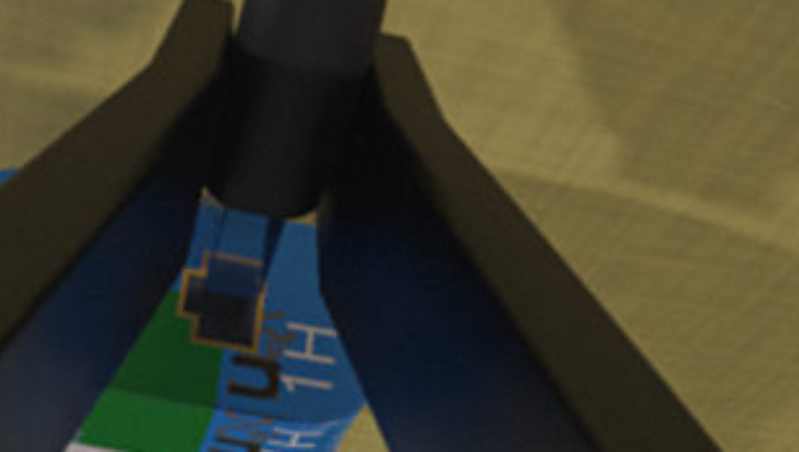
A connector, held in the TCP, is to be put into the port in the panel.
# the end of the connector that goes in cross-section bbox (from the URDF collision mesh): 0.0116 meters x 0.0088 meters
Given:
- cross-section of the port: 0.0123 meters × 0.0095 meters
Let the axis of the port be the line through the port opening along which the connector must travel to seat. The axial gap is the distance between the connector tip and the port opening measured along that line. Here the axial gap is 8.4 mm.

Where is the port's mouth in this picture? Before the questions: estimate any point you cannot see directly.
x=230, y=301
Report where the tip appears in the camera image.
x=235, y=261
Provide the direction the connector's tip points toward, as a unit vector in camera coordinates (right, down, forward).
[-0.21, 0.76, 0.62]
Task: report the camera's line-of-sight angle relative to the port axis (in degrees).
30
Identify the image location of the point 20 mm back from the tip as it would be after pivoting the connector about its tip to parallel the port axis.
x=266, y=169
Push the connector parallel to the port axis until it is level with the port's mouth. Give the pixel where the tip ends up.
x=224, y=293
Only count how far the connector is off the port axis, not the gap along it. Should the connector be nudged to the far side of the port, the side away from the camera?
No
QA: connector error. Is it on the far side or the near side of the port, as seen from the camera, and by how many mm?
Far side, 0.8 mm
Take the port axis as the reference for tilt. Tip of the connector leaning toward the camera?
Yes
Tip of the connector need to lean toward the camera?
No
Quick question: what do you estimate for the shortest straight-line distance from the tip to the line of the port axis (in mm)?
1.3
